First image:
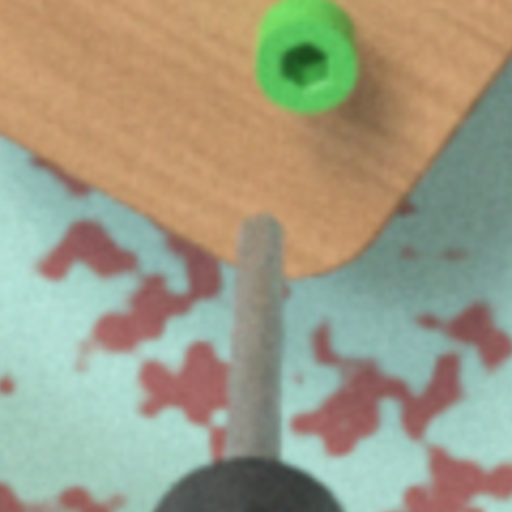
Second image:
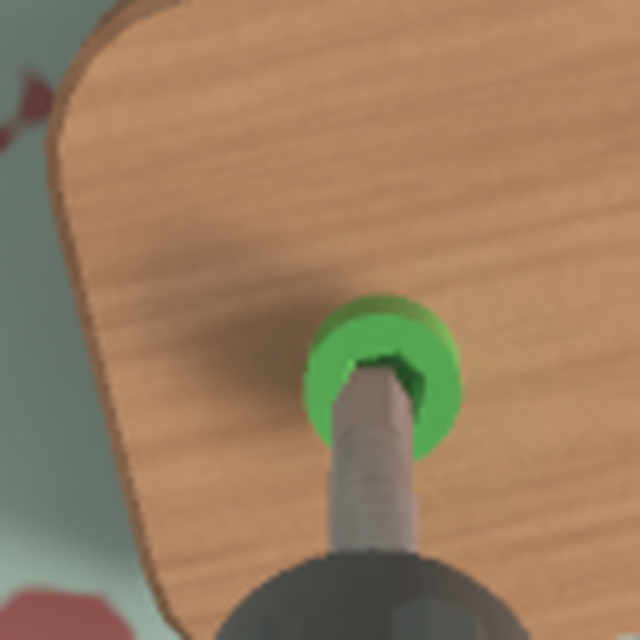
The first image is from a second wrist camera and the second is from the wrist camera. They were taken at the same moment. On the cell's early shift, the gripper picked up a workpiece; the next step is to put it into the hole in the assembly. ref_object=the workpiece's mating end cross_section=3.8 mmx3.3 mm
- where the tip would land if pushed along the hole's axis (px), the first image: (271, 105)

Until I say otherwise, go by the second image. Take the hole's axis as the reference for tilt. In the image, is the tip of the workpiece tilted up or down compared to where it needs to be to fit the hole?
up
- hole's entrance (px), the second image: (382, 391)
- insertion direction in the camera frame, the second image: [0.01, -0.30, 0.95]
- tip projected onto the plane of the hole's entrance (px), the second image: (374, 308)

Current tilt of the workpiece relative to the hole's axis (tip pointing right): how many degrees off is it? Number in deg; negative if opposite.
-0.4
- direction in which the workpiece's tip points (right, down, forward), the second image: [0.00, -0.34, 0.94]
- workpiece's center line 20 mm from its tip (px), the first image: (256, 356)

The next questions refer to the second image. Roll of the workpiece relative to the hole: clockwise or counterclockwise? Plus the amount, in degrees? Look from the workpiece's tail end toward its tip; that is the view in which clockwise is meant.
12.5° clockwise

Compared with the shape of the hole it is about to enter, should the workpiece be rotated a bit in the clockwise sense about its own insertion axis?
No
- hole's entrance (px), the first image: (305, 67)
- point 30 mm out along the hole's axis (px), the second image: (380, 535)
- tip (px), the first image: (260, 231)

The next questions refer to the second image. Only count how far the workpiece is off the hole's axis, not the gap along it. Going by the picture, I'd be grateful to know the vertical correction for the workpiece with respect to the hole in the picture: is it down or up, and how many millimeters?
Down, 4.6 mm

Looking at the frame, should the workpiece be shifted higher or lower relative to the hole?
Lower
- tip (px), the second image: (371, 402)
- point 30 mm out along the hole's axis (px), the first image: (295, 239)
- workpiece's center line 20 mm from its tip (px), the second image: (371, 523)
